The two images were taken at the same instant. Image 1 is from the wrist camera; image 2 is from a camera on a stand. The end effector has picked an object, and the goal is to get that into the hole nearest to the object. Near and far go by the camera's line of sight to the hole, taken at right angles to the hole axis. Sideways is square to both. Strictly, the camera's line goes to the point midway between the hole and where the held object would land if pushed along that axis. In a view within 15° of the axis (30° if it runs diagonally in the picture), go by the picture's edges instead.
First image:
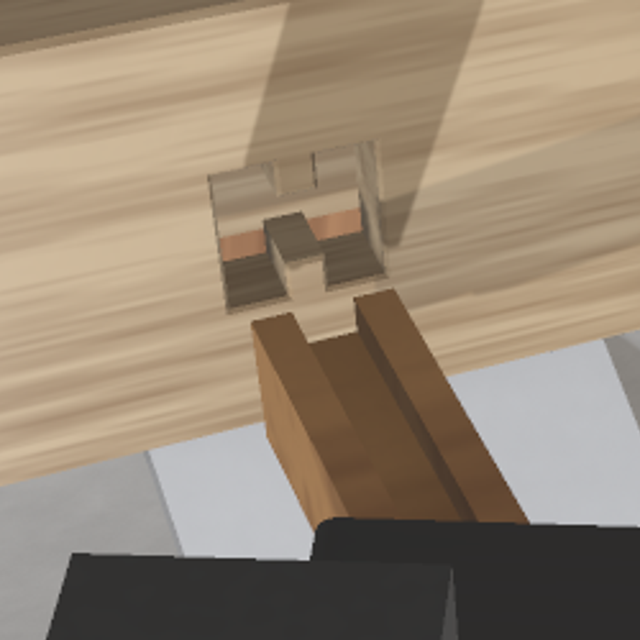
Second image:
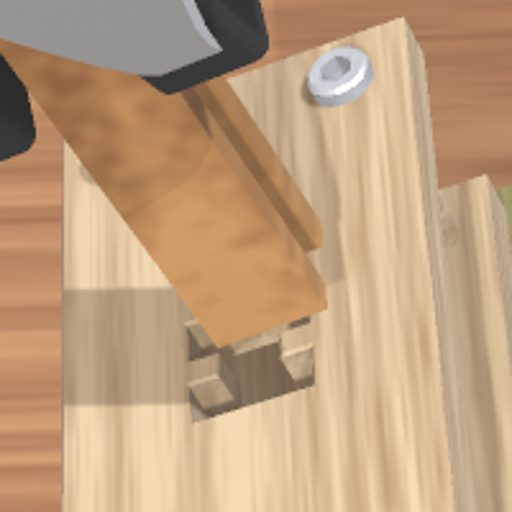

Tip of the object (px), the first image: [329, 363]
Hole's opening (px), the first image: [302, 228]
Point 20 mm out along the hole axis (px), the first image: [410, 433]
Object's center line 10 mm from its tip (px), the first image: [382, 462]
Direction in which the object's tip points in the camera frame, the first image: [-0.43, -0.66, 0.62]
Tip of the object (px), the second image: [270, 284]
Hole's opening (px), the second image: [247, 353]
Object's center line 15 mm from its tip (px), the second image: [178, 153]
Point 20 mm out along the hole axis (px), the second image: [136, 182]
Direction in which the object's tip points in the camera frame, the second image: [0.46, 0.56, 0.69]
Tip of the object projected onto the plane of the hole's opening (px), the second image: [306, 343]
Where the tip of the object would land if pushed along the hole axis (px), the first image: [294, 293]

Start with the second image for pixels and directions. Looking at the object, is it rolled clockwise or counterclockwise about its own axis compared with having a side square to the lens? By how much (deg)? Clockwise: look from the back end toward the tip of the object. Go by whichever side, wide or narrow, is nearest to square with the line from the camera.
22.4° clockwise

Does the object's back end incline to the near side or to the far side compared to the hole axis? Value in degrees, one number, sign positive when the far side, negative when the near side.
1.0

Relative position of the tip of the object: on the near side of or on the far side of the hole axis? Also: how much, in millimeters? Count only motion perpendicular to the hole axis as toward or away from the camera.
2.6 mm to the near side
